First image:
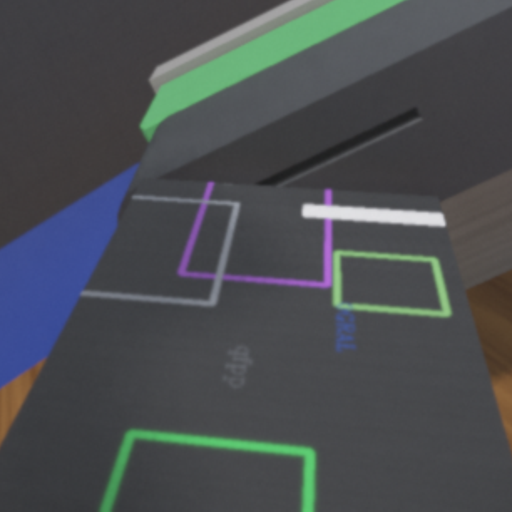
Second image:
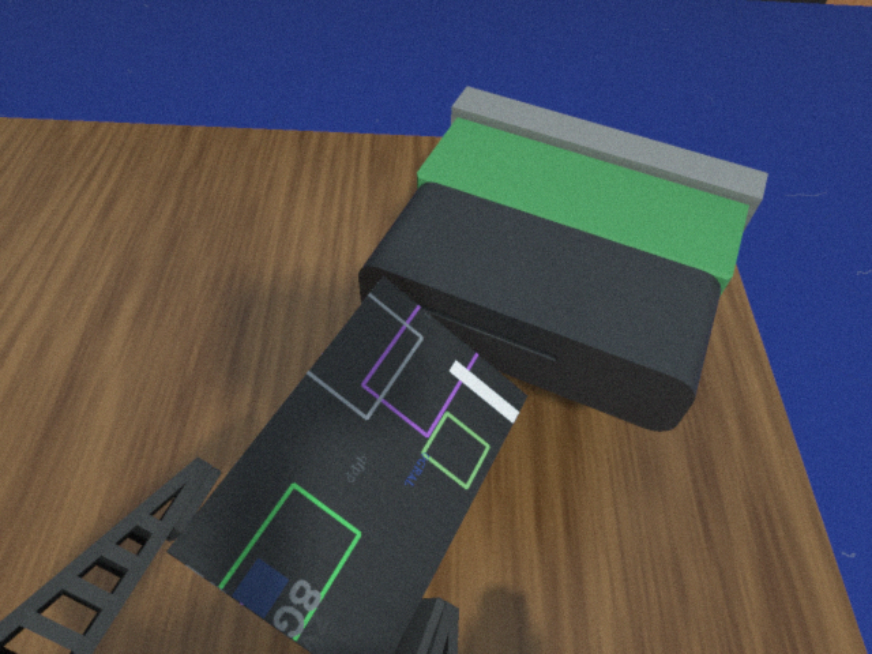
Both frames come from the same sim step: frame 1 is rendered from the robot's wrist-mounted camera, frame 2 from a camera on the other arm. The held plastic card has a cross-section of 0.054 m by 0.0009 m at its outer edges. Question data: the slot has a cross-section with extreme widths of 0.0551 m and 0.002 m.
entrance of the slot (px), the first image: (286, 175)
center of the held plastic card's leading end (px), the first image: (287, 188)
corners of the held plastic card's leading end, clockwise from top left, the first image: (150, 177), (430, 195), (429, 200), (150, 182)
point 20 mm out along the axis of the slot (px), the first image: (287, 227)
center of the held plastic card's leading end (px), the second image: (456, 337)
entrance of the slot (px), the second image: (464, 323)
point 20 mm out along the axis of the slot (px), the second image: (435, 376)
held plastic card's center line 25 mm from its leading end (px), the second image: (413, 404)
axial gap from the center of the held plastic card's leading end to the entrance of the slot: 0.5 cm
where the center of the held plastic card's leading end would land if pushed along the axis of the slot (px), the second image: (464, 323)
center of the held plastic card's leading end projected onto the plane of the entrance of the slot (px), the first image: (287, 176)

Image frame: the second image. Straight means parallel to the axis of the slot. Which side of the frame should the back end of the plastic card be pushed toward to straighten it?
Right

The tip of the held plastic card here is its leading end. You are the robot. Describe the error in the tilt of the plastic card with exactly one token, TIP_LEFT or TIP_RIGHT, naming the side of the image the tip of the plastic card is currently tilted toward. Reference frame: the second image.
TIP_RIGHT

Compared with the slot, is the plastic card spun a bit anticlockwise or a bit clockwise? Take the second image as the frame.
clockwise

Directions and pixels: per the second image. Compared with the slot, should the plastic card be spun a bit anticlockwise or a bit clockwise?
anticlockwise
